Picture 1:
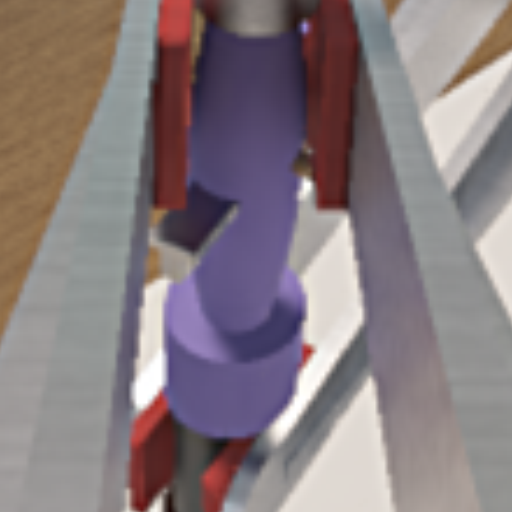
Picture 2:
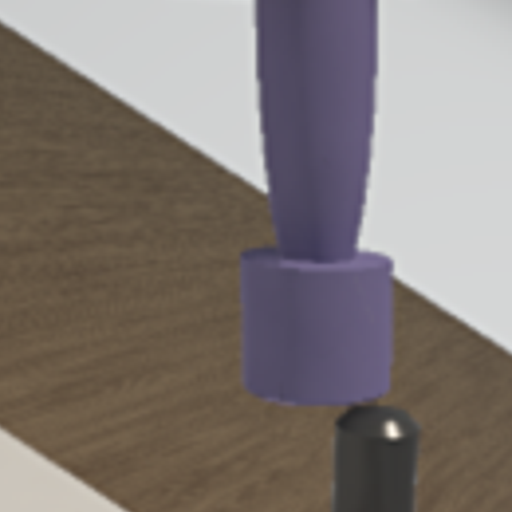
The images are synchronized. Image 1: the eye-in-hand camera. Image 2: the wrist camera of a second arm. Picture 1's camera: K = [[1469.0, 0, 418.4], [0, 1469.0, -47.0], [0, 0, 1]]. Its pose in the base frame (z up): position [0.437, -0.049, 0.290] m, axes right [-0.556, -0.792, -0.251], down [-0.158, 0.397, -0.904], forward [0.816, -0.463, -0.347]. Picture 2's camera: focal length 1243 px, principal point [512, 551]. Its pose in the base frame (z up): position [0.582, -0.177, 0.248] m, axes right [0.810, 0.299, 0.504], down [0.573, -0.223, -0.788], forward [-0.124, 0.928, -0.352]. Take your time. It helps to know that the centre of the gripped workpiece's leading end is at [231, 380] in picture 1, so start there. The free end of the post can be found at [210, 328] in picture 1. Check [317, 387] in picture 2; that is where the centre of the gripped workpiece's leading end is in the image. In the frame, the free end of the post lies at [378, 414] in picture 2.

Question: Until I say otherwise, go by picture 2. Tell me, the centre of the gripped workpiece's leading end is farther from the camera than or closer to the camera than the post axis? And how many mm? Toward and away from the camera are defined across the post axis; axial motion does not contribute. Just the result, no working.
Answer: 4.3 mm farther
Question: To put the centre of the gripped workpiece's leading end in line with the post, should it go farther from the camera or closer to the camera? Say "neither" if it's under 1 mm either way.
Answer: closer
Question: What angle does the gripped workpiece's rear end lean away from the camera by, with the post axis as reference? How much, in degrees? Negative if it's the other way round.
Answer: 1
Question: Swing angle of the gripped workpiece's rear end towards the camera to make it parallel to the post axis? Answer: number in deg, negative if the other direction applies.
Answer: 1
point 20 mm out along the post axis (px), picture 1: [213, 175]
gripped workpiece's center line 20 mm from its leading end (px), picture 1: [240, 232]
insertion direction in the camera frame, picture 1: [-0.09, 0.81, 0.58]
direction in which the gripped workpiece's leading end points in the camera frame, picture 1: [-0.12, 0.78, 0.61]
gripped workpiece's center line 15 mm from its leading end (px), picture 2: [317, 204]
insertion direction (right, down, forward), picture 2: [-0.10, 0.92, 0.39]
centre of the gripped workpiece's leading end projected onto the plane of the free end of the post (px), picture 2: [317, 395]
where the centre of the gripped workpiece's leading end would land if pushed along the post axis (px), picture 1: [230, 385]
